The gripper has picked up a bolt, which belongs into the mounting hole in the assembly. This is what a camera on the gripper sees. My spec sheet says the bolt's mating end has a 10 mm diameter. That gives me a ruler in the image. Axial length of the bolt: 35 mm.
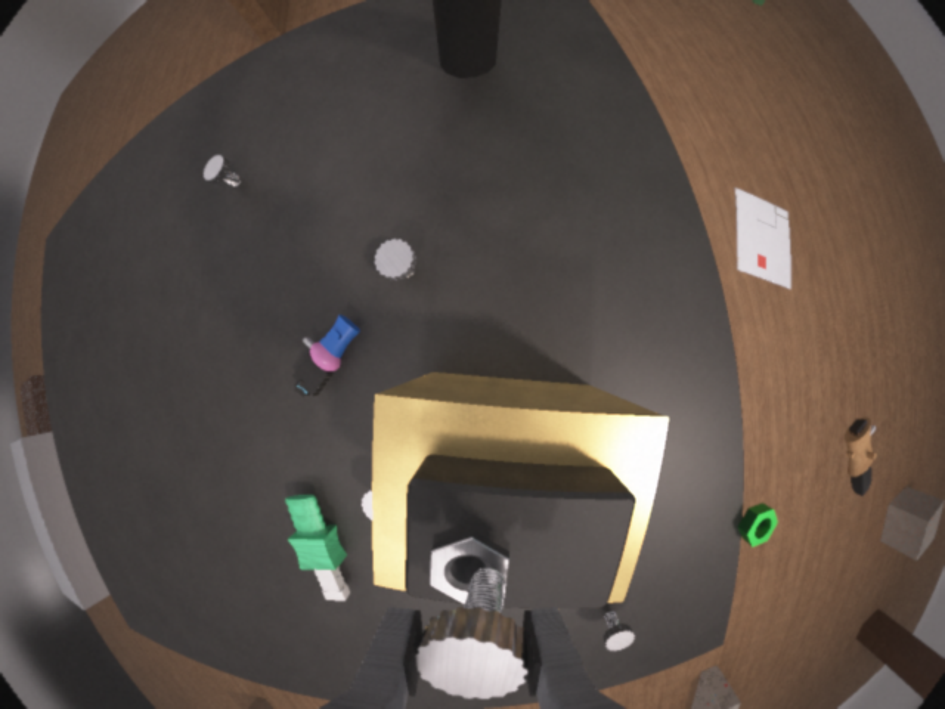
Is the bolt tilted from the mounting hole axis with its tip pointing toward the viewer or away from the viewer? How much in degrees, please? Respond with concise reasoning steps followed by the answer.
If it were straight, the bolt would be seen about 38° from end-on
It's seen about 39° from end-on
Its tail end leans 39 - 38 = 1° away from the viewer, so its tip points toward the viewer
Final answer: 1° toward
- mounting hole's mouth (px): (468, 574)
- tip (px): (488, 580)
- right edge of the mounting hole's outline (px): (487, 575)
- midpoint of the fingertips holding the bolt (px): (472, 629)
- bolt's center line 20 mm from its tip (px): (478, 627)
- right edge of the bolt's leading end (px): (505, 582)
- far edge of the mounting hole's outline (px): (467, 587)
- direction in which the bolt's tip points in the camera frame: [0.15, -0.04, 0.99]
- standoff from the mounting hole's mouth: 1.6 mm
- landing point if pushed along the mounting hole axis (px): (488, 577)
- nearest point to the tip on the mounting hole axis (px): (467, 577)
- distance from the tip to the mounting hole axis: 6.0 mm
